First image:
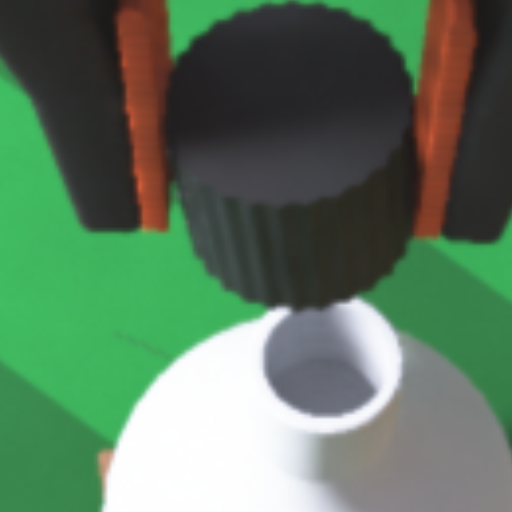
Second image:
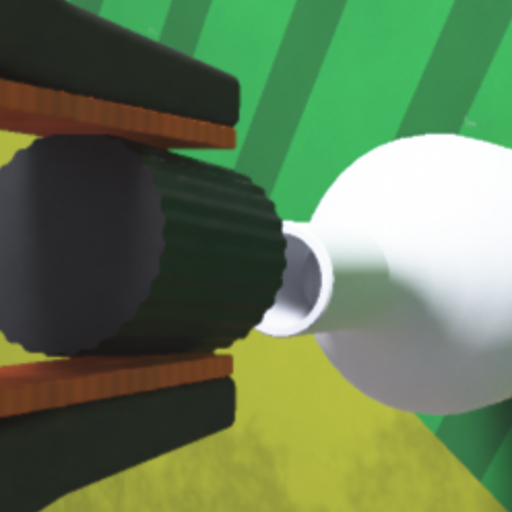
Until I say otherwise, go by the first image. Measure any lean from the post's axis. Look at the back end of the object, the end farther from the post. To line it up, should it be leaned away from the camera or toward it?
Toward it

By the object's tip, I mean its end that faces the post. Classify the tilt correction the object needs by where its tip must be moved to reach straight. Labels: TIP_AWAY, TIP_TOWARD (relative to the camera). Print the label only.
TIP_AWAY

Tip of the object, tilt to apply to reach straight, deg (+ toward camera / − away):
-2°

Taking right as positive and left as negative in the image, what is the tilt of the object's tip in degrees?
6°

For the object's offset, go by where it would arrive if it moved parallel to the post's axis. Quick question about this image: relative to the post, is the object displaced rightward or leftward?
It's displaced leftward.

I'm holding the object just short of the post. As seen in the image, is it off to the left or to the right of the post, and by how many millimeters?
To the left, 2.8 mm

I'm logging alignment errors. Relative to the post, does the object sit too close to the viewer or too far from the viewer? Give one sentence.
It sits too far from the viewer.

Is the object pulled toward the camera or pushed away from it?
pushed

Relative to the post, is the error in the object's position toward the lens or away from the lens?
Away from the lens
